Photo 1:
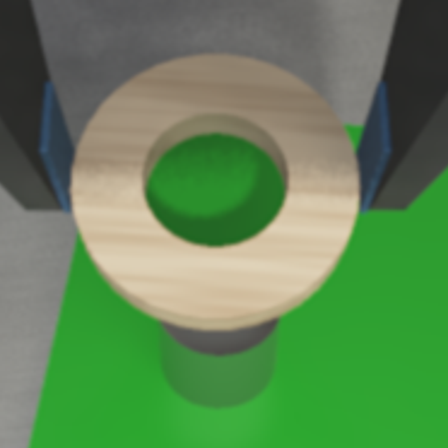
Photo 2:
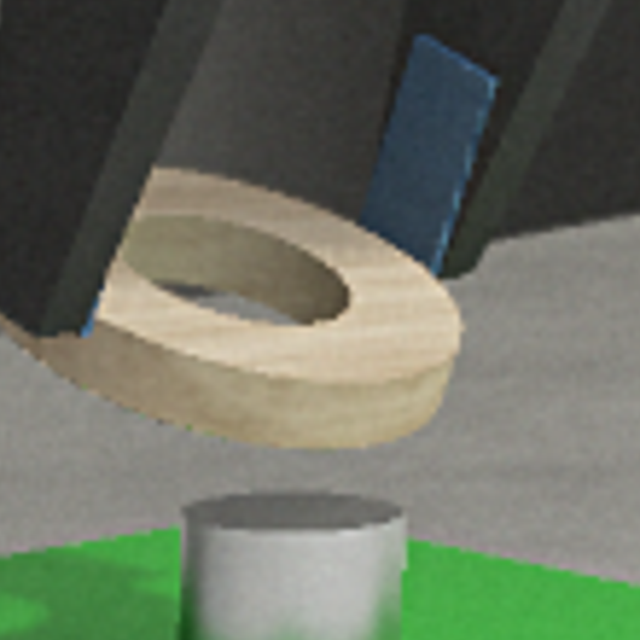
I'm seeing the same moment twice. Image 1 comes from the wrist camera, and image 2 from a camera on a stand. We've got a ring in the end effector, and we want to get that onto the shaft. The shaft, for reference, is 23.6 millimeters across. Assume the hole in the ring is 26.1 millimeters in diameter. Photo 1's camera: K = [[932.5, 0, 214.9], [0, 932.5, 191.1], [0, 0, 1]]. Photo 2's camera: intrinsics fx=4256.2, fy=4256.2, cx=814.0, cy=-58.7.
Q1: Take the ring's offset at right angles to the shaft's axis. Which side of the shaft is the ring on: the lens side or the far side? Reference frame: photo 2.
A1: the far side
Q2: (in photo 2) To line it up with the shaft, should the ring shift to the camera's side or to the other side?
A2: the camera's side
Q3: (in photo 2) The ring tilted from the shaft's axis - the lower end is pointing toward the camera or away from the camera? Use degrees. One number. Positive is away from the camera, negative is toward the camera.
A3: 15
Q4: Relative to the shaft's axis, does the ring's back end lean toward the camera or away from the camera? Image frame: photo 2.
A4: Toward
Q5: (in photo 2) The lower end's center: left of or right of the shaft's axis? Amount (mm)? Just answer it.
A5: Left, 8.7 mm
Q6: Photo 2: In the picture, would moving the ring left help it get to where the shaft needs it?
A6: No
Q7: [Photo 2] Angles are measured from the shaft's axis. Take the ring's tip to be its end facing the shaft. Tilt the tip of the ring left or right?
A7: Right
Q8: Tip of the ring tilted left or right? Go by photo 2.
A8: Left
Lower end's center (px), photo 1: (215, 196)
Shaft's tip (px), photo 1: (219, 303)
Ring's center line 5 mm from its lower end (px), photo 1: (215, 185)
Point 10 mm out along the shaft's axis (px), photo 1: (219, 270)
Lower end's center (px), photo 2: (213, 336)
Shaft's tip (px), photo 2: (292, 511)
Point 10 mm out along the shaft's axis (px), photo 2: (294, 418)
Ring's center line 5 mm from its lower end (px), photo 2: (226, 295)
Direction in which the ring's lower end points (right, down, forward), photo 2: [-0.31, 0.91, 0.27]
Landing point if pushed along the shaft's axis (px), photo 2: (211, 499)
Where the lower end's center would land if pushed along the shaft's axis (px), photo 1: (214, 257)
